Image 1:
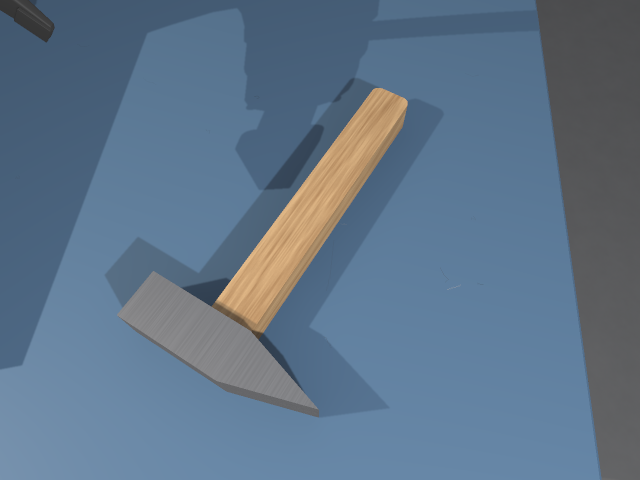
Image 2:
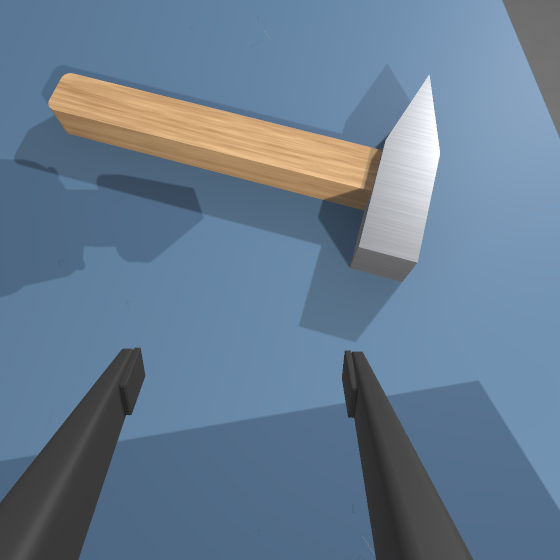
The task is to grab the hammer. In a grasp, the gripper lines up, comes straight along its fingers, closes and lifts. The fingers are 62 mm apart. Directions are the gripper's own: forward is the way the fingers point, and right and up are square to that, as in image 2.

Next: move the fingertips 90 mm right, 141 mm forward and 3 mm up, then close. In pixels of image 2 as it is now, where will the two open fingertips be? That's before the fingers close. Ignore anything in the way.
(364, 193) and (474, 195)

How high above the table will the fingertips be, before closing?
19 mm

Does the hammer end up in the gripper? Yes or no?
No

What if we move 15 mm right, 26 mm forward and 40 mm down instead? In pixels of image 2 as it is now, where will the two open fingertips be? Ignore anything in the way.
(209, 395) and (363, 397)

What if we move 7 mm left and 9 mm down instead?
(125, 381) and (319, 384)

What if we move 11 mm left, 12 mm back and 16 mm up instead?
(82, 345) and (310, 348)

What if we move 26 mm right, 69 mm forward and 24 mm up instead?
(241, 207) and (392, 209)
